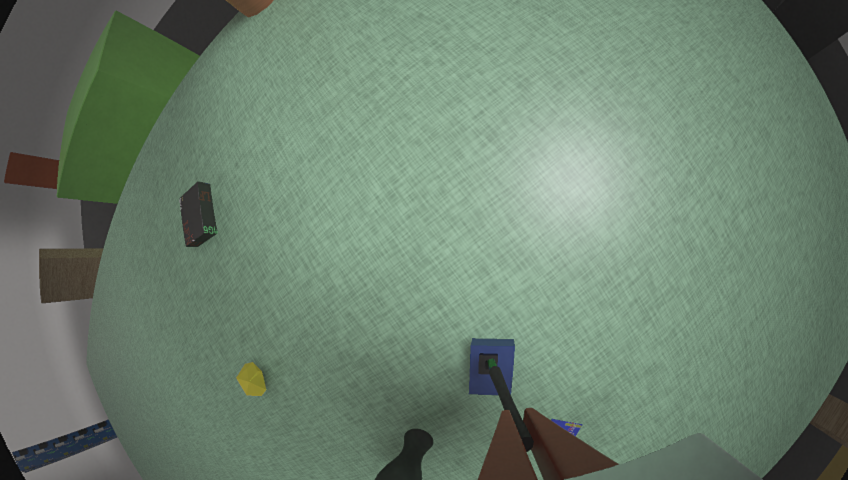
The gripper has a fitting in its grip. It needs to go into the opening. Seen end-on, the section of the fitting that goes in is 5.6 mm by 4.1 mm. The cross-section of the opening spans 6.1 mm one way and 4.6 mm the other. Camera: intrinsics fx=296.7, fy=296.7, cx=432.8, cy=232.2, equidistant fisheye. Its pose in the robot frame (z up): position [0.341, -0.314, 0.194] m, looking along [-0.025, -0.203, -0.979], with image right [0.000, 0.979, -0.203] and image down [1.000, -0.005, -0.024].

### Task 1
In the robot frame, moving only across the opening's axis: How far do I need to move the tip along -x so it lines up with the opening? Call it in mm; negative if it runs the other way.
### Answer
-7.4
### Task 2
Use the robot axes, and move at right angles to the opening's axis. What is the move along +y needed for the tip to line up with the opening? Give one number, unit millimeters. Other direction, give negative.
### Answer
-1.9
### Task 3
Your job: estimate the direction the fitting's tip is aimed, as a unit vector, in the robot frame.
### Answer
[-0.03, -0.19, -0.98]
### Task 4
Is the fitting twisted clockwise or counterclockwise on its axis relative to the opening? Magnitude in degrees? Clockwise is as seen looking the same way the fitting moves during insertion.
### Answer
Hard to tell from this view: somewhere between 8° clockwise and 22° counterclockwise. I'd look again from closer, or from another side.
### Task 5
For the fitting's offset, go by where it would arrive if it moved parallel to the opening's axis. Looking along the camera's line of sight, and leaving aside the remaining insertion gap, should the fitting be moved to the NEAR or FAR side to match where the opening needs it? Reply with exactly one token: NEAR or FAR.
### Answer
FAR
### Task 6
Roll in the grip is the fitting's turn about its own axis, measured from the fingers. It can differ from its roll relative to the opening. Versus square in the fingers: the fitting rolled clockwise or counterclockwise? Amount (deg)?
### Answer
Unclear from this view: probably between 13° clockwise and 17° counterclockwise. I'd look again from closer, or from another side.
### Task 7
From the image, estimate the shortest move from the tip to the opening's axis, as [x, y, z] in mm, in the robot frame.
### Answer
[7.4, -1.9, 0.0]
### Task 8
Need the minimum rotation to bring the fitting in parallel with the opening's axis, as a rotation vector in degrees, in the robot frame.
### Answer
[11, -1, 0]
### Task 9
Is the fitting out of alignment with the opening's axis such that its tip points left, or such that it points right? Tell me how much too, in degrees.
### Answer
11° left
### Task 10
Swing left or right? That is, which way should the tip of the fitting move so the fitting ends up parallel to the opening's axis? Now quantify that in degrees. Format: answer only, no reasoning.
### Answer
11° right
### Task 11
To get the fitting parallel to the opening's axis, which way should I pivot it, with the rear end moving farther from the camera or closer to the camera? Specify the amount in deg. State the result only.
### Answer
1° closer
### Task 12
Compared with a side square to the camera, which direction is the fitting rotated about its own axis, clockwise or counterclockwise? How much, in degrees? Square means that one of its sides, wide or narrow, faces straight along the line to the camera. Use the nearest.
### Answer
Unclear from this view: somewhere between 34° clockwise and 4° clockwise. A closer look or another angle would help.
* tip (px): [491, 362]
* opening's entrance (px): [488, 365]
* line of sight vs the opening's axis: 24°
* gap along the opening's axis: 13.4 mm
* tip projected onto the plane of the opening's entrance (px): [491, 354]
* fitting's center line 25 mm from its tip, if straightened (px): [490, 382]
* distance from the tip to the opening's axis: 7.7 mm
